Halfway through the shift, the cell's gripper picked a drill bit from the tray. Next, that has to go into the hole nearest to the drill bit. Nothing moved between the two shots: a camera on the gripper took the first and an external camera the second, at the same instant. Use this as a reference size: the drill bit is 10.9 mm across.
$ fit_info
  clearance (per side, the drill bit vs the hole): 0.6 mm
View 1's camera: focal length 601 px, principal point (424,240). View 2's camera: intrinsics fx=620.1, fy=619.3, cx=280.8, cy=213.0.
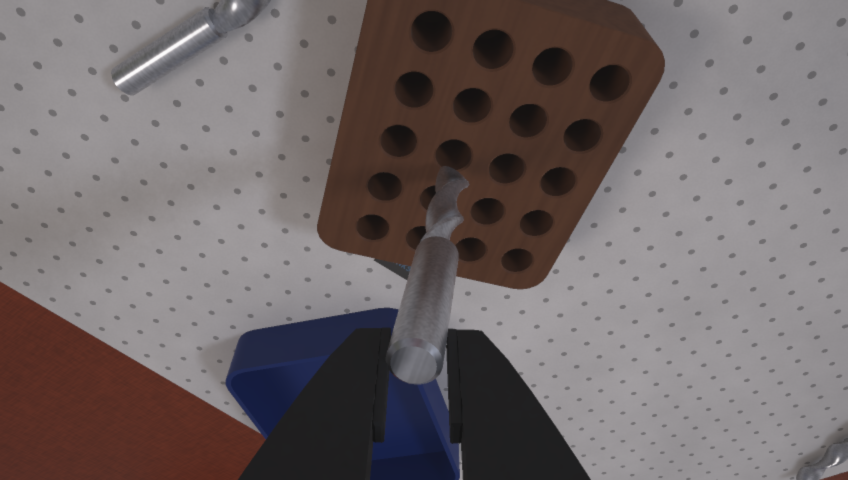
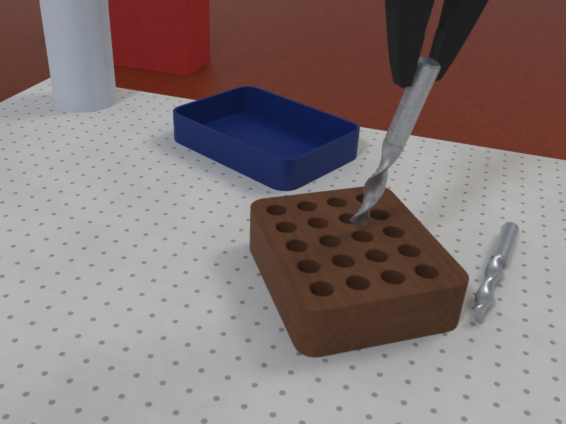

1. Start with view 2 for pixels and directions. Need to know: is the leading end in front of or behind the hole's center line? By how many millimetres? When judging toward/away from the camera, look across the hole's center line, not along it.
3.0 mm behind

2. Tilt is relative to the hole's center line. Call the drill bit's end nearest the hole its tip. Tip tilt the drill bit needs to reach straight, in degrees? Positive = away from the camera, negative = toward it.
-5°

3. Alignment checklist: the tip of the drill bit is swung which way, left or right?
left

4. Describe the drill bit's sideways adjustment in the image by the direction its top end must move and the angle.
Left, 14°
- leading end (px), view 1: (453,177)
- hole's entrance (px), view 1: (453,156)
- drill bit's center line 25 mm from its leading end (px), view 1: (447,207)
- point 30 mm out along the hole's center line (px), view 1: (456,210)
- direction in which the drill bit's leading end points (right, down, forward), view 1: [0.12, -0.45, 0.89]
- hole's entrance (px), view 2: (362,235)
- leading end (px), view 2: (358,222)
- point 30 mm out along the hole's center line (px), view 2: (368,188)
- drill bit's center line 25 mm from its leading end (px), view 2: (374,187)
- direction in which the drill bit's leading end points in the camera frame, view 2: [-0.26, 0.75, 0.61]
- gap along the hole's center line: 6.4 mm
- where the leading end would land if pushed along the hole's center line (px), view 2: (357,232)
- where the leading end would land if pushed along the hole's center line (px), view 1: (453,166)

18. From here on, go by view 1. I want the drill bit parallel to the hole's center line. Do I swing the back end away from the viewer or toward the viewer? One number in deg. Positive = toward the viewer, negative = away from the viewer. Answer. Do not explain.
-13

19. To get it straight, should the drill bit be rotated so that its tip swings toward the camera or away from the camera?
Toward the camera

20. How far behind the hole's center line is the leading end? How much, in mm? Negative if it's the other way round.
4.1

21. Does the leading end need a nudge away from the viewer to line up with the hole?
no
